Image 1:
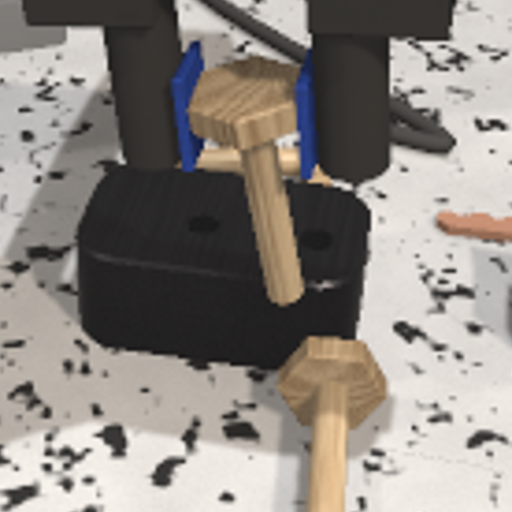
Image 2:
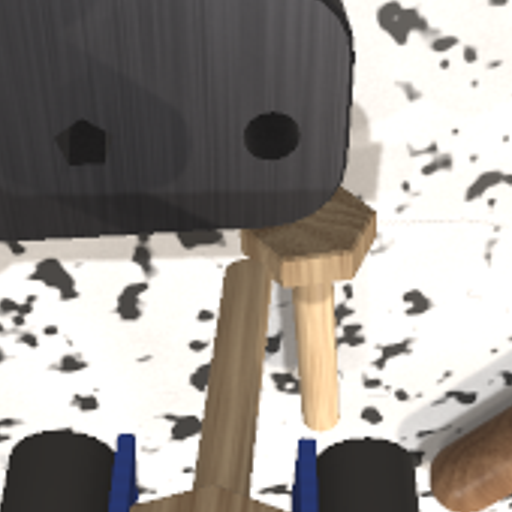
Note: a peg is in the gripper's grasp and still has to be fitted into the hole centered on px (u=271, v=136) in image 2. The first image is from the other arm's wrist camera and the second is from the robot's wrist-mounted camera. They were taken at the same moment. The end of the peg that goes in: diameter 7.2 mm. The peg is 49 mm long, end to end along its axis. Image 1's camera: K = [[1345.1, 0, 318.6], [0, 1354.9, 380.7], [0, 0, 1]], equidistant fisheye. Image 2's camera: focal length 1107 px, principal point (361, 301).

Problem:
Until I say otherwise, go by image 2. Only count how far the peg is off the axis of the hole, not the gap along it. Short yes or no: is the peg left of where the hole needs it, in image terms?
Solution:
Yes

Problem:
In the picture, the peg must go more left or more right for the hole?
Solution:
More right

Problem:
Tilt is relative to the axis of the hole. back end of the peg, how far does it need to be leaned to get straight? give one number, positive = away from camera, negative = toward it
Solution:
-4.2°

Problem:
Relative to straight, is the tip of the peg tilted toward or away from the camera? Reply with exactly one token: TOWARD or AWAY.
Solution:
TOWARD

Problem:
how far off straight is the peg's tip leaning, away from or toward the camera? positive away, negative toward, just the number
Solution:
-4.2°

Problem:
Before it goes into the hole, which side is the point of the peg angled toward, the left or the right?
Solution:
It's angled toward the right.

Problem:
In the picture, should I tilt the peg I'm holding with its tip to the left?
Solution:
Yes

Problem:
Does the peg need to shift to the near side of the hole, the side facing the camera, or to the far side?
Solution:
near

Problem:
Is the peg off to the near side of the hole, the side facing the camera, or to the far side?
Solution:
far

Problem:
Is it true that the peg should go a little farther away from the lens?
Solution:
No
